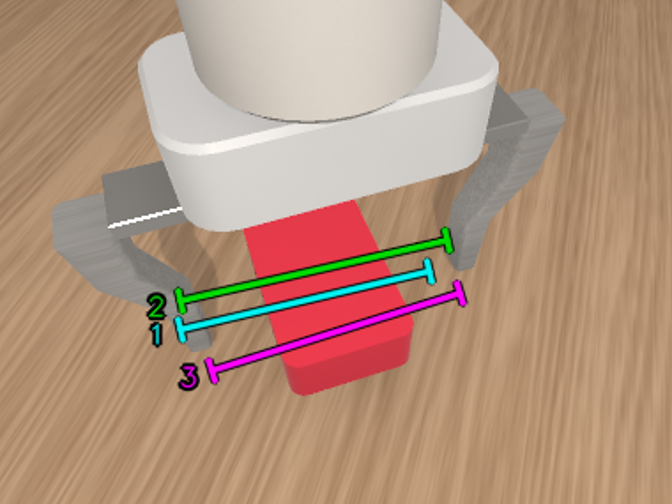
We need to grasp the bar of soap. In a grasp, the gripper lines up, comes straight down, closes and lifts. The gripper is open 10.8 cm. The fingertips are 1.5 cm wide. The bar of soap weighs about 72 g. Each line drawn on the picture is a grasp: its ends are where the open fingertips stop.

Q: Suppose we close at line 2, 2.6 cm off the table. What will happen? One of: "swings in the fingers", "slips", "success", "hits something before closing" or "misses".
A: misses
